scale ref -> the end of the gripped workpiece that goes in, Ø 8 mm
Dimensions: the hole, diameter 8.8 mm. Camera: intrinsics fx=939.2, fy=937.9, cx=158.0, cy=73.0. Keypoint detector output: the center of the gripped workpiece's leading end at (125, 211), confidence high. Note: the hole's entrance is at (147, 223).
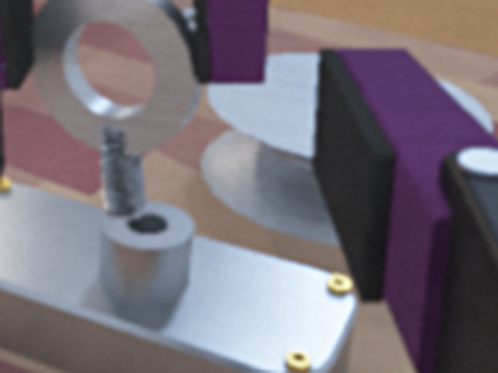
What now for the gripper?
Swing the gripped workpiece's rear end 6° right, pivoting on its tip. Move the gripped workpiece 4.3 mm right and 12.3 mm away from the camera. Then push it straight in.
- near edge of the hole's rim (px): (147, 234)
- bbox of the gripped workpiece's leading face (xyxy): [105, 201, 146, 221]
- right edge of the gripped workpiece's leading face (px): (146, 210)
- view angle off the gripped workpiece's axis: 61°
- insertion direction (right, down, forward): [-0.06, 0.93, 0.36]
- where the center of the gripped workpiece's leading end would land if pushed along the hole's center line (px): (123, 255)
